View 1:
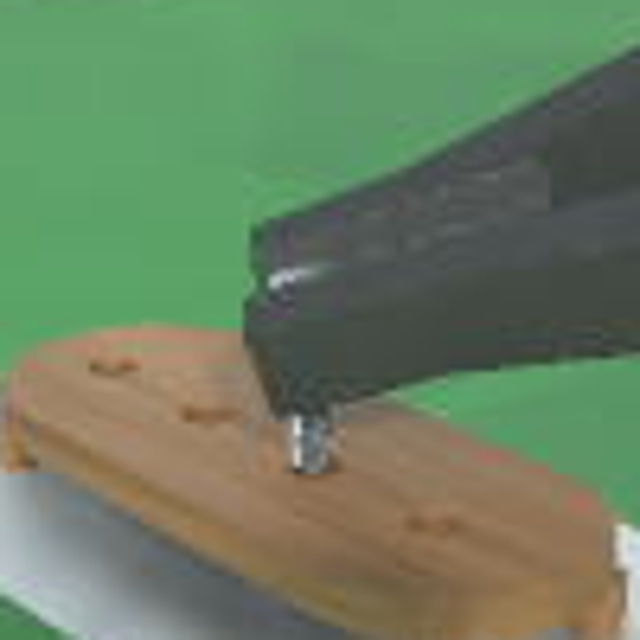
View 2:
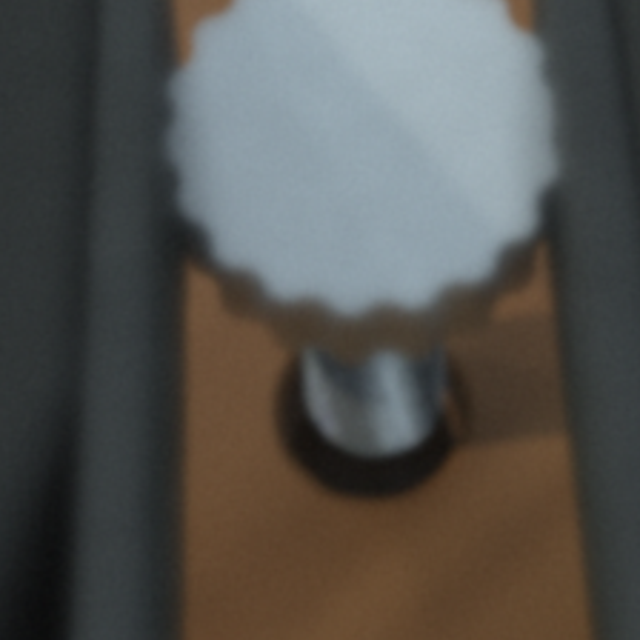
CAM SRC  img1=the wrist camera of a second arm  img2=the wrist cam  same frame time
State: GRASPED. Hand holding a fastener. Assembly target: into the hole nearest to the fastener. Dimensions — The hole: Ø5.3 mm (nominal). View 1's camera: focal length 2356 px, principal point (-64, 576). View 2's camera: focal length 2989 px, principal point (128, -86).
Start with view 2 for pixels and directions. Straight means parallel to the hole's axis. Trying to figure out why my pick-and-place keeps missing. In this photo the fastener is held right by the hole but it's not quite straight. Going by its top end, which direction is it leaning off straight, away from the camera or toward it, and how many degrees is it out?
Toward the camera, 2°
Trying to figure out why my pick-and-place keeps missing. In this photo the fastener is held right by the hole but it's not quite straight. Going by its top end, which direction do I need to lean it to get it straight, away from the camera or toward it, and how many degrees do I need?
Away from the camera, 2°
